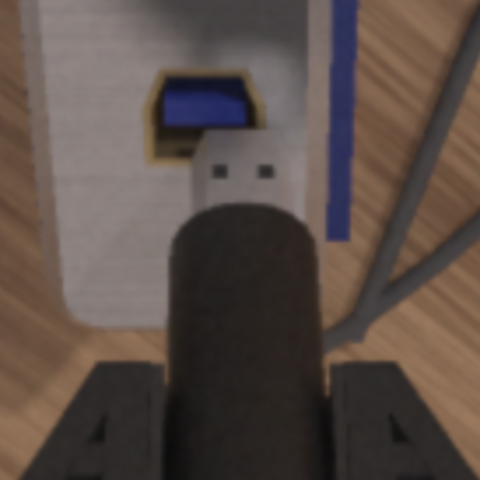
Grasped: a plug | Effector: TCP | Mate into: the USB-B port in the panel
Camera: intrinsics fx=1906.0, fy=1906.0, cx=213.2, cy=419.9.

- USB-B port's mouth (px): (204, 118)
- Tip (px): (241, 165)
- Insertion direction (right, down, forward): [0.03, -0.65, 0.76]
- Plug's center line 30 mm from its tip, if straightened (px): (231, 409)
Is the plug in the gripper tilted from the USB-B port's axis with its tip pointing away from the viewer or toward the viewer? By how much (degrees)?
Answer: Toward, 3°
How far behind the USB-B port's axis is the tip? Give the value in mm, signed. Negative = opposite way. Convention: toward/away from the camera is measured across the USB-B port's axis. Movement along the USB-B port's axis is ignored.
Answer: 3.9
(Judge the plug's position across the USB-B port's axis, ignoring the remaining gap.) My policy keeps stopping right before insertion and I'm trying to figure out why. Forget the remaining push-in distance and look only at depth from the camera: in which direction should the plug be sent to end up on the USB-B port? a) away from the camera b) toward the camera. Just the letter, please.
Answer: b
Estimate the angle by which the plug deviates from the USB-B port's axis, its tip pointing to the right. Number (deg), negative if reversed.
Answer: -2
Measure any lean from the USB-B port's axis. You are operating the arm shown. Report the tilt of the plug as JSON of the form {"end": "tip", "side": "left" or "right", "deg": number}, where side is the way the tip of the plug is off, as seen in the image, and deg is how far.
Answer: {"end": "tip", "side": "left", "deg": 2}
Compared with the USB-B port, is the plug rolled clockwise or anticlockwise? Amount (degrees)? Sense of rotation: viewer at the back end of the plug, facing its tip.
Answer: Clockwise, 1°
